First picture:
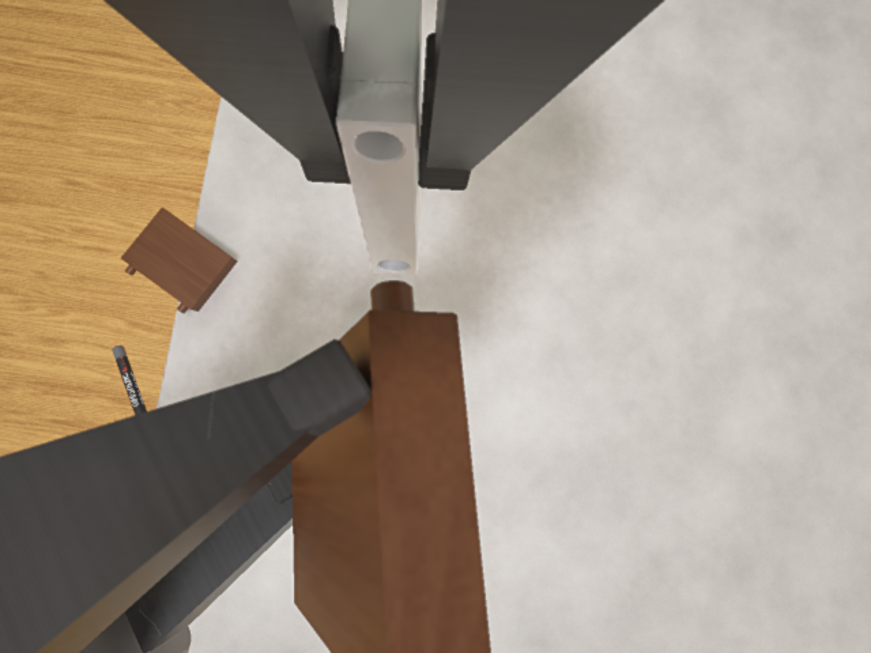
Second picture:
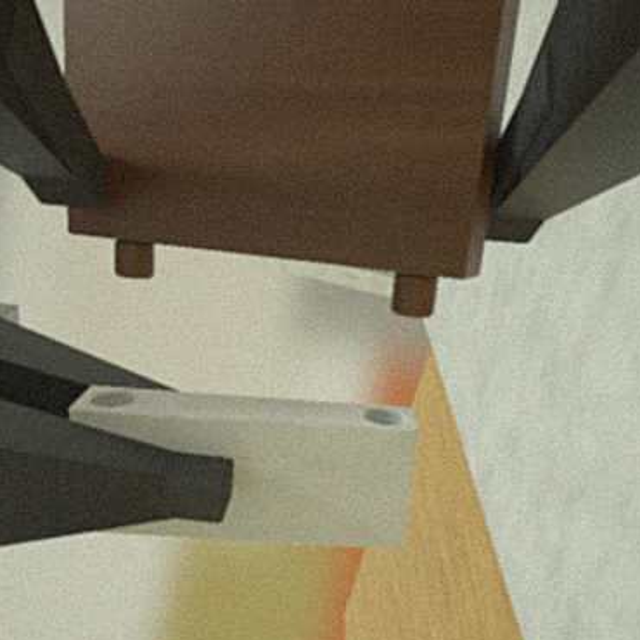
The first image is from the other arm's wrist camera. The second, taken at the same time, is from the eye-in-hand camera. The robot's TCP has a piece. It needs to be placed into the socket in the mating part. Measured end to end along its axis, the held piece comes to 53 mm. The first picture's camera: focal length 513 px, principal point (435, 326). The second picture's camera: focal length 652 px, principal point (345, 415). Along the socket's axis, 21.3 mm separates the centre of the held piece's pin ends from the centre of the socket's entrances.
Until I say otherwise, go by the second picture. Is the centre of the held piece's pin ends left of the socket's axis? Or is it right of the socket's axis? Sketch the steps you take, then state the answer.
Leading end at (263, 295), socket at (250, 407)
Gap along the axis ≈ 21.3 mm
Pushed straight in, it lands at (258, 421)
Its miss has a component of 9.1 px right
Scale that way ≈ 5.89 px/mm
Offset = 9.1 / 5.89 = 1.5 mm
Final answer: right
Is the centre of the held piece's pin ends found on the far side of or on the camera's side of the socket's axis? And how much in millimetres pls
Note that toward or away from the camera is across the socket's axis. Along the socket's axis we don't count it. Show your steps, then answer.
The second picture: leading end at (263, 295), socket at (250, 407)
The first picture: leading end at (350, 327), socket at (387, 220)
Let g be the gap along the axis, d the offset away from the second picture's camera, and s the offset to the right in the second picture
s ≈ 1.5 mm
In the second picture it looks 17.4 mm out along the axis: 0.93 g + 0.38 d = 17.4
In the first picture it looks -5.9 mm across the axis (right is positive): 0.98 d + 0.18 s = -5.9
Solving: g = 21.3 mm, d = -6.3 mm
Final answer: 6.3 mm to the camera's side
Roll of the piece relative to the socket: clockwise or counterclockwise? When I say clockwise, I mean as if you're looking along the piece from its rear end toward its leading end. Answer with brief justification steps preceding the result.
Across its leading end, its midline runs from (119, 275) to (432, 318)
Matched to the socket, that would run from (86, 278) to (434, 311)
So it's rolled about 22° clockwise
Final answer: clockwise
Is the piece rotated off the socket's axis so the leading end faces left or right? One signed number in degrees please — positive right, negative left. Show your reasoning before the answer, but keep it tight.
Leading end at (263, 295)
30 mm back along its center line: (275, 82)
If it were straight, that would be at (270, 78)
The difference has a component of 5.9 px right
At about 7.23 px/mm, that's 5.9 / 7.23 = 0.8 mm
Its rear end leans asin(0.8 / 30) = 2° that way, so its leading end points left
Final answer: -2
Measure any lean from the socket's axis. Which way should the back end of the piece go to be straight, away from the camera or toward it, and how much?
Toward the camera, 7 degrees.
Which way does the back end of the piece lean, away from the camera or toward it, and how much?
Away from the camera, 7 degrees.
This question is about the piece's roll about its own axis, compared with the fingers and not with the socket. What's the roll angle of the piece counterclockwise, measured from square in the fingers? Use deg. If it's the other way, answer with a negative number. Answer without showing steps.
-22
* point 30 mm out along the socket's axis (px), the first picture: (379, 371)
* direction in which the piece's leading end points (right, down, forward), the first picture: [-0.09, -0.97, 0.24]
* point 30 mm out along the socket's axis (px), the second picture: (255, 231)
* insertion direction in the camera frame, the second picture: [-0.08, 0.92, 0.38]
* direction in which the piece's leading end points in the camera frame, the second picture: [-0.10, 0.96, 0.27]
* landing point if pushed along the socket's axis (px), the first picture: (357, 224)
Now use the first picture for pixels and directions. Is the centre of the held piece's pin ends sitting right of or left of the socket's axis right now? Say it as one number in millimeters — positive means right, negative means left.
-5.8
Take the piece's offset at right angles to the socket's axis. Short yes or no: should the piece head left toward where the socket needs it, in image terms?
No
